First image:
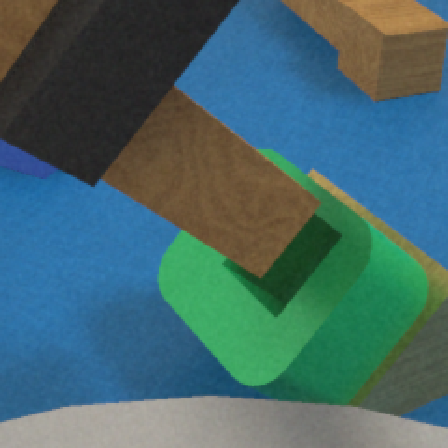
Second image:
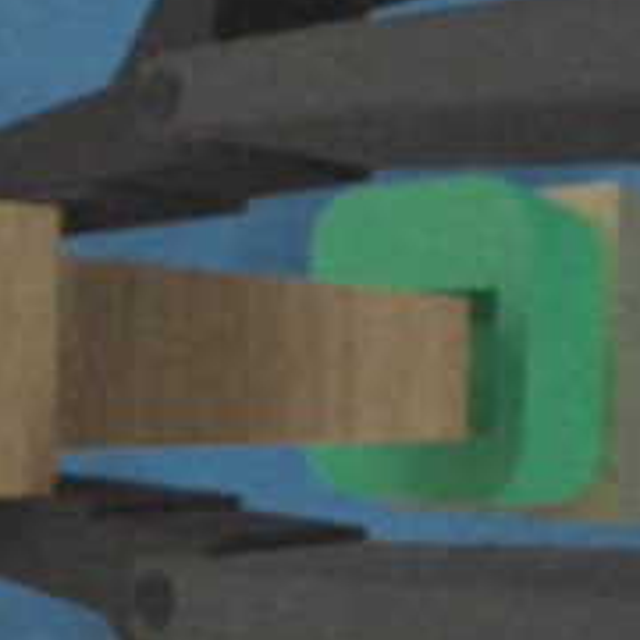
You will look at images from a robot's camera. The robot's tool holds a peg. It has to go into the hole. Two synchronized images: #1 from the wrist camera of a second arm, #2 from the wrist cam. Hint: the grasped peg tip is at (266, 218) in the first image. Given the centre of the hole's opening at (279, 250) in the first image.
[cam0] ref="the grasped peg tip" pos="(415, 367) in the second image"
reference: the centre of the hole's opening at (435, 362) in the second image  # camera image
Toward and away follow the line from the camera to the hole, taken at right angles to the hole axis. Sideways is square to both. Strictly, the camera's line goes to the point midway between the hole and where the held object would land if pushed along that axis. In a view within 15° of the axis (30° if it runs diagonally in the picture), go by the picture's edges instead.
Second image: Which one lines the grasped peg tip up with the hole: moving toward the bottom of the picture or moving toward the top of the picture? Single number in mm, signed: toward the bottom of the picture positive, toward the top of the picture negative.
-1.2
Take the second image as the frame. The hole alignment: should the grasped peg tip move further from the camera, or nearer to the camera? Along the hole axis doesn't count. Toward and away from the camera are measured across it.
Further
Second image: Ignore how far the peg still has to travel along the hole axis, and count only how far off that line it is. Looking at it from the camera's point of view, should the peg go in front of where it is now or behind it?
behind
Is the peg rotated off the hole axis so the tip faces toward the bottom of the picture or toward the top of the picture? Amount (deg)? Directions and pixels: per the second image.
Up, 3°
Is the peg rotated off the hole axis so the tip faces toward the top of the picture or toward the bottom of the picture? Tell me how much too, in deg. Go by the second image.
Up, 3°
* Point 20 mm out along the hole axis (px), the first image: (224, 213)
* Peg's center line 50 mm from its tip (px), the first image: (110, 107)
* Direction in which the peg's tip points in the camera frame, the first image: [0.58, 0.40, 0.71]
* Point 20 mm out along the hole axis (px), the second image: (356, 351)
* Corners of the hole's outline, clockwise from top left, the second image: (381, 292), (497, 287), (492, 437), (376, 432)
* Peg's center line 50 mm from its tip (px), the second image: (166, 357)
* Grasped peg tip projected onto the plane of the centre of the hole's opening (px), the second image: (457, 373)
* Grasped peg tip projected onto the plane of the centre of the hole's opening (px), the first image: (296, 238)
